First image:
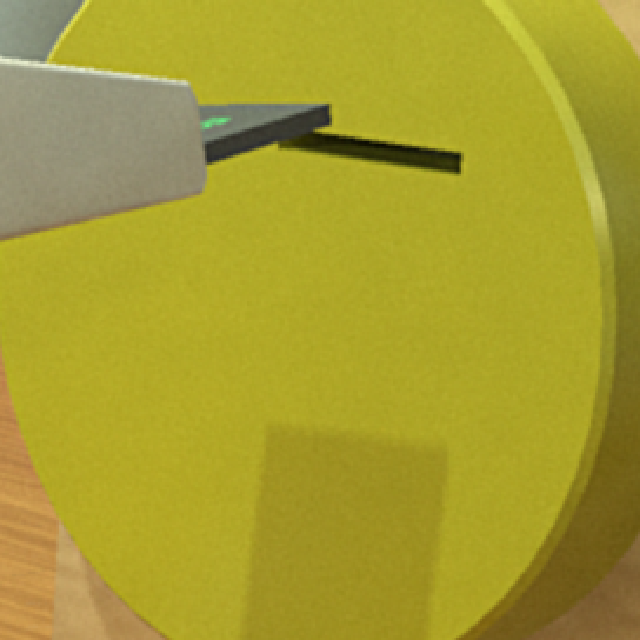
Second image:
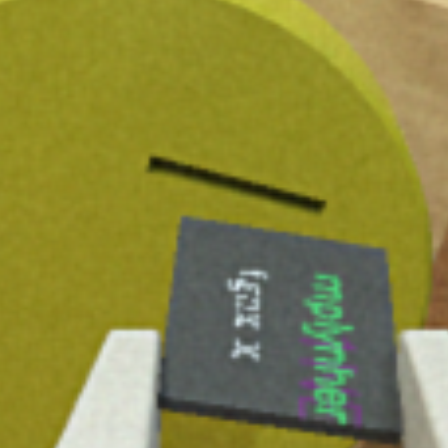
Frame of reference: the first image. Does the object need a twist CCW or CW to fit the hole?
It needs a 6.5° twist CW.
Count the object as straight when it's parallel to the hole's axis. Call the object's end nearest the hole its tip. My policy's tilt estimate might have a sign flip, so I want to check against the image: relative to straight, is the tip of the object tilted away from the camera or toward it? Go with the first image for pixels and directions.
The tip is tilted toward the camera.
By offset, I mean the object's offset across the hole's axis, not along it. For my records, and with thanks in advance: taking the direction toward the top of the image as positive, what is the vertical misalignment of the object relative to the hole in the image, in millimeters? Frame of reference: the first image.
+4.6 mm
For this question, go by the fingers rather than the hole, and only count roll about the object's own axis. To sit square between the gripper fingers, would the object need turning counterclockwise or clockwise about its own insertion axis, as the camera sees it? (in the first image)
Counterclockwise
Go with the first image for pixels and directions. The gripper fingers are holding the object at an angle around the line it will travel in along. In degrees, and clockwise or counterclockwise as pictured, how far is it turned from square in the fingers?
9.1 degrees, clockwise
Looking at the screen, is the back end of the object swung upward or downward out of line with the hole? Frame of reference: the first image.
downward
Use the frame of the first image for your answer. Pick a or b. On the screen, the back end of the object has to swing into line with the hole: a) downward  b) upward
b
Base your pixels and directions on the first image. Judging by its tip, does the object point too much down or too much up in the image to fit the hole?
up
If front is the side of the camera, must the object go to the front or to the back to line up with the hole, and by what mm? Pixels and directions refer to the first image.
To the back, 4.4 mm.
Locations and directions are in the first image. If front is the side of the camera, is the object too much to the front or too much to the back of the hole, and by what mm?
Too much to the front, 4.4 mm.
